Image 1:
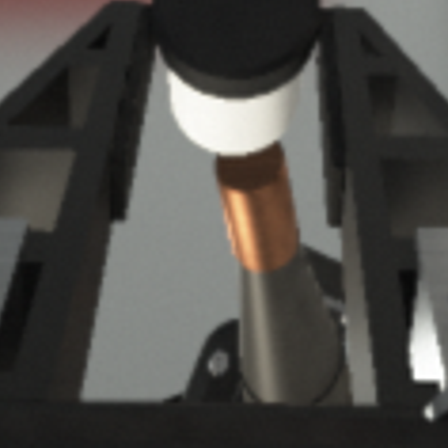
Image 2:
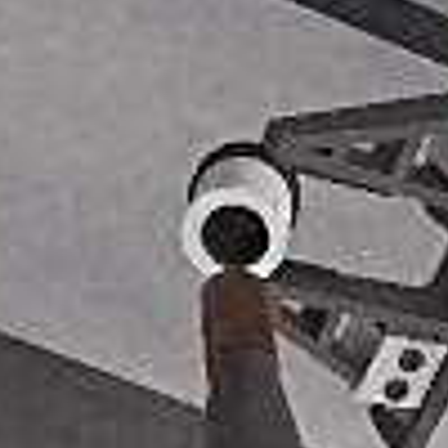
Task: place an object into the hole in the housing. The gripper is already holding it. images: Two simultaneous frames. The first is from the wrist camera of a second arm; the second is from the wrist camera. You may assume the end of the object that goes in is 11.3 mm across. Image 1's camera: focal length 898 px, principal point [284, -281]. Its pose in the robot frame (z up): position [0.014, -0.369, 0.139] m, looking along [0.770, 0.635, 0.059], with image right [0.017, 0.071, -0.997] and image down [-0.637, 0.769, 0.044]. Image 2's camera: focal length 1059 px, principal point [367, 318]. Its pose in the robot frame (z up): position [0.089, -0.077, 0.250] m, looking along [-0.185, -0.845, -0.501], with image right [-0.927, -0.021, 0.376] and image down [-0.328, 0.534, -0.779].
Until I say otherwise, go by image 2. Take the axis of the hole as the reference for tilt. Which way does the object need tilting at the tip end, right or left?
Right
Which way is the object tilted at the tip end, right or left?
Left
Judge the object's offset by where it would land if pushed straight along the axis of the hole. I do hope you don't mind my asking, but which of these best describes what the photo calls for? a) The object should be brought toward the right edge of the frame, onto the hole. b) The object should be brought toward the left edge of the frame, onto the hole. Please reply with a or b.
b
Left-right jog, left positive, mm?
2.2 mm
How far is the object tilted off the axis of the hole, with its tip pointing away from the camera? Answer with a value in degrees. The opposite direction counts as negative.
-11.7
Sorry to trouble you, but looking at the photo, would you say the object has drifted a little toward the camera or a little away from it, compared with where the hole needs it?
away
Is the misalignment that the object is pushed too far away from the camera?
Yes
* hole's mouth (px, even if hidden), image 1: [235, 88]
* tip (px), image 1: [249, 160]
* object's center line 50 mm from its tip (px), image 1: [289, 346]
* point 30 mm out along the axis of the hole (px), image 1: [234, 178]
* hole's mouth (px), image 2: [234, 236]
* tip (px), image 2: [233, 293]
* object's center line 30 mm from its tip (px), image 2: [248, 422]
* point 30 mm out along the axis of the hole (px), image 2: [215, 308]
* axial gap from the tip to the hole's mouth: 17.5 mm
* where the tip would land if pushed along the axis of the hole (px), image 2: [243, 253]
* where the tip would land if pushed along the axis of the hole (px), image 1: [251, 105]
